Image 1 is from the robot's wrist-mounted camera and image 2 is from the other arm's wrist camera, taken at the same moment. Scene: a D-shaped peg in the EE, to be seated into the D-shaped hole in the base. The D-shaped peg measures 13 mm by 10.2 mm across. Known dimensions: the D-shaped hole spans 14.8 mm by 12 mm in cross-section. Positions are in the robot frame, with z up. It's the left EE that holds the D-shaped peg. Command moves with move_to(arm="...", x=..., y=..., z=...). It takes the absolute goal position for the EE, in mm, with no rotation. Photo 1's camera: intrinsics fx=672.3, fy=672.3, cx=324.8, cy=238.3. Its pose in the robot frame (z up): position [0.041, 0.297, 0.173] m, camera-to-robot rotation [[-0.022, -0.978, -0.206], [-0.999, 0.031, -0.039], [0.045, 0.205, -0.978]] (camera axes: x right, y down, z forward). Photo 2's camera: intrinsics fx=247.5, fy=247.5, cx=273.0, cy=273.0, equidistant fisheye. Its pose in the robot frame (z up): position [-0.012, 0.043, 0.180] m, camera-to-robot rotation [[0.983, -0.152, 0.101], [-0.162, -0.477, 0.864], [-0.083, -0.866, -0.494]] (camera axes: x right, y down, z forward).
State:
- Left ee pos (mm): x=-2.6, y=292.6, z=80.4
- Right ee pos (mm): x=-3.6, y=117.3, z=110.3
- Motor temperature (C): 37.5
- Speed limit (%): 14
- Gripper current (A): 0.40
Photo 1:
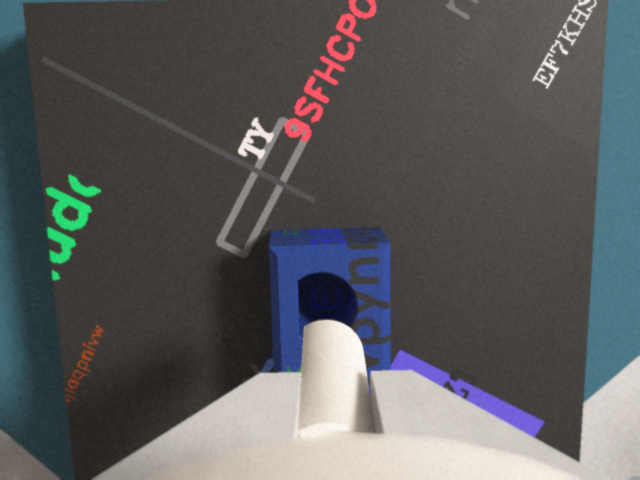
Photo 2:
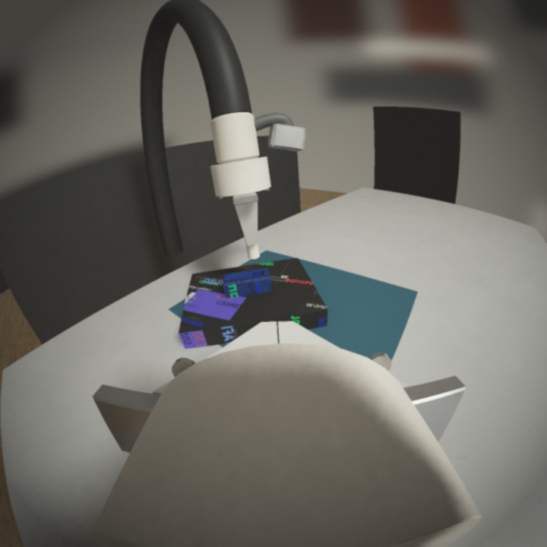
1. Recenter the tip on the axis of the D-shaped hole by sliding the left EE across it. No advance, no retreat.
move_to(arm="left", x=-0.8, y=292.6, z=80.4)

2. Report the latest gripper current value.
0.40 A
